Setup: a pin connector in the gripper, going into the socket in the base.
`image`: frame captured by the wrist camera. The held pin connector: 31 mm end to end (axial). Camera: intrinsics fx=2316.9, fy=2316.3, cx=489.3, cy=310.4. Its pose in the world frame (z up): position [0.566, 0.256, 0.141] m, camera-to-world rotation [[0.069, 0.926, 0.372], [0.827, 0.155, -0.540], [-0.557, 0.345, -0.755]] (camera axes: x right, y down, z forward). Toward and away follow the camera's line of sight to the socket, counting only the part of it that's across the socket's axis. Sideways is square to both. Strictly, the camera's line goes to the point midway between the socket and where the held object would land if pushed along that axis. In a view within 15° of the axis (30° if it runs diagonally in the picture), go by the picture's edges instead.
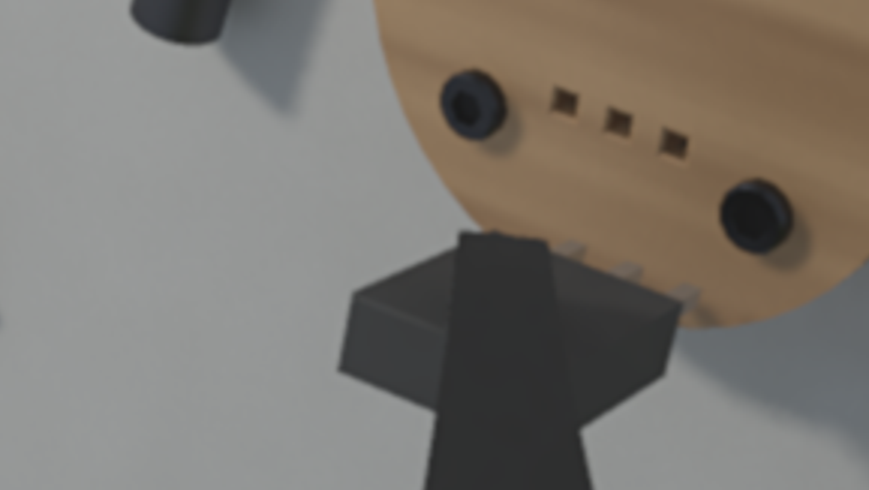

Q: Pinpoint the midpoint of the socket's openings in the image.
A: (618, 125)
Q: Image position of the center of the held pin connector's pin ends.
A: (633, 272)
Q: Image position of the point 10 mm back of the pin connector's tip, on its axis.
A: (577, 302)
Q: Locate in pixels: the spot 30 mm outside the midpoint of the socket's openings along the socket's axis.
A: (394, 249)
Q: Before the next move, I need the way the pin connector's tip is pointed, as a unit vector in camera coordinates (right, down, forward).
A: [0.48, -0.24, 0.85]
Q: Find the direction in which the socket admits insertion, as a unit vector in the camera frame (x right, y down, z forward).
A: [0.56, -0.35, 0.76]
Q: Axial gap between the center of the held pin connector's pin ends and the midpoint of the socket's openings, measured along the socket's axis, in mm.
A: 3.8 mm
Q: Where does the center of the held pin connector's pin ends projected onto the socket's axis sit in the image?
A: (593, 139)
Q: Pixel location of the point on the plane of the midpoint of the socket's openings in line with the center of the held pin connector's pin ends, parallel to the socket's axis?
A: (657, 256)
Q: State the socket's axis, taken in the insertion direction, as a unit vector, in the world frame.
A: [0.00, 0.00, -1.00]
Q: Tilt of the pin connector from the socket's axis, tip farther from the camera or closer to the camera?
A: Farther
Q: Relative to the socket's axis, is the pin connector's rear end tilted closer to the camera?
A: Yes
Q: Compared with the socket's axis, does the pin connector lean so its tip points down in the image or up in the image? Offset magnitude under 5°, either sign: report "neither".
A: neither
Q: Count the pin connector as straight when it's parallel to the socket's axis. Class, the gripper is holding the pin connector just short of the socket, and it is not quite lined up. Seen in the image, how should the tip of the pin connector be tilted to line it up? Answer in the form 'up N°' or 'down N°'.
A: up 3°
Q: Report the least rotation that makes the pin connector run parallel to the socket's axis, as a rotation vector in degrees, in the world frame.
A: [6, 7, 0]
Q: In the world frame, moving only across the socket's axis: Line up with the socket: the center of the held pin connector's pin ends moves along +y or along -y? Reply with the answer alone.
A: -y
